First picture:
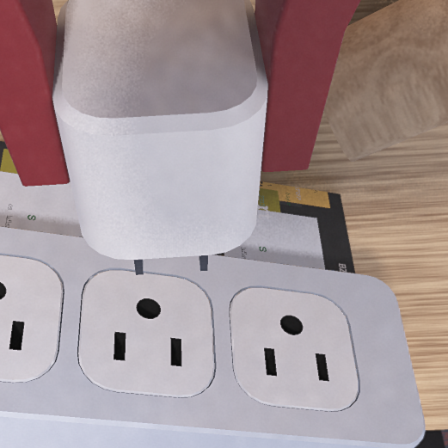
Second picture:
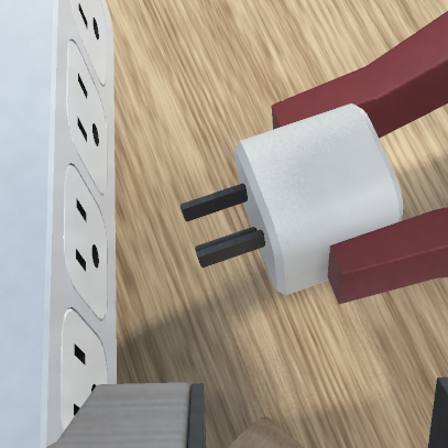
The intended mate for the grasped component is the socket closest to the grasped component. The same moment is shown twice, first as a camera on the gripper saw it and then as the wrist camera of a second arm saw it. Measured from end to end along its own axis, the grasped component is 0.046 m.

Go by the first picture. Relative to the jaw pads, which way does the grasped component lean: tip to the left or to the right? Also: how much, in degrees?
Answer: 0.0°

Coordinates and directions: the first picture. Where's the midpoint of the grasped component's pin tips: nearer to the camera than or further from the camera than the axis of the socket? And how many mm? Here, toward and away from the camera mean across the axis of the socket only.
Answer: Further, 6 mm

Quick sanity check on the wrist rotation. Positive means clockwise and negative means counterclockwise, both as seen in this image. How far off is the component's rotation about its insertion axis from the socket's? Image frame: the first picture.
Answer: -2.3°

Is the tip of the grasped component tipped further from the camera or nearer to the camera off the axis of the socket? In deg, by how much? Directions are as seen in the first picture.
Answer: Further, 3.9°

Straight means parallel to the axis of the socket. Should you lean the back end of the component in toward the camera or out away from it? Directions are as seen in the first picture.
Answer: away

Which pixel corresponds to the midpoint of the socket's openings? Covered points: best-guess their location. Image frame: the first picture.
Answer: [148, 329]

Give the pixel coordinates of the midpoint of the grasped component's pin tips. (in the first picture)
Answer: [169, 241]

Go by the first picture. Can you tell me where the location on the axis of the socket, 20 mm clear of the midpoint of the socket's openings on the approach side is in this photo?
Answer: [166, 276]

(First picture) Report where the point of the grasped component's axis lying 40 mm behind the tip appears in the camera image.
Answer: [159, 76]

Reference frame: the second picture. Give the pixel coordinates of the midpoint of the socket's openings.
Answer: [88, 245]

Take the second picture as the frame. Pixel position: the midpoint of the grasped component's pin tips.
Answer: [193, 245]

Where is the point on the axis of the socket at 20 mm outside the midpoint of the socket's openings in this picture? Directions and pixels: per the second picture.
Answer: [173, 236]

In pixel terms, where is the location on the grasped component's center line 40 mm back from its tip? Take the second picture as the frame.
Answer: [350, 192]

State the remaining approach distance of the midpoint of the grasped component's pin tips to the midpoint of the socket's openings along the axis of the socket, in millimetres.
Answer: 24 mm

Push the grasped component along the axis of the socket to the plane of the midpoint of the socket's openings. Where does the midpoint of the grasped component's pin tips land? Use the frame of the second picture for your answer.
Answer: [95, 256]

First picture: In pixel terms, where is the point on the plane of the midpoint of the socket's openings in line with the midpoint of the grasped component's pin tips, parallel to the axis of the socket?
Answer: [148, 308]

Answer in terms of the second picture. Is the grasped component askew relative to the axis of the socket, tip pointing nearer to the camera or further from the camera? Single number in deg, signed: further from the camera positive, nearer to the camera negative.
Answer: -6.6

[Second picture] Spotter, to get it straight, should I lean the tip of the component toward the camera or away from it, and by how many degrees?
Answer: Away from the camera, 6.6°
